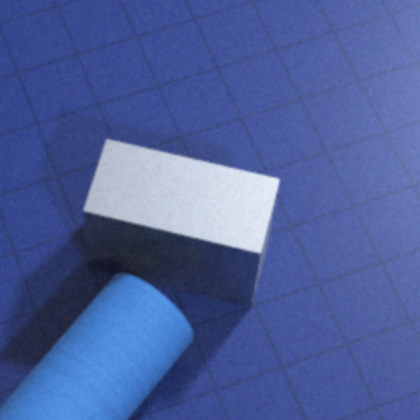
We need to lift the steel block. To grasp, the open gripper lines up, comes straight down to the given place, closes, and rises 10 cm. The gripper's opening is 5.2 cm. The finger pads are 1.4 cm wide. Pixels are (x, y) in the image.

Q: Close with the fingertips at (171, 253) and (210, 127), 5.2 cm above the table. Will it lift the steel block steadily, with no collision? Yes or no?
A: No
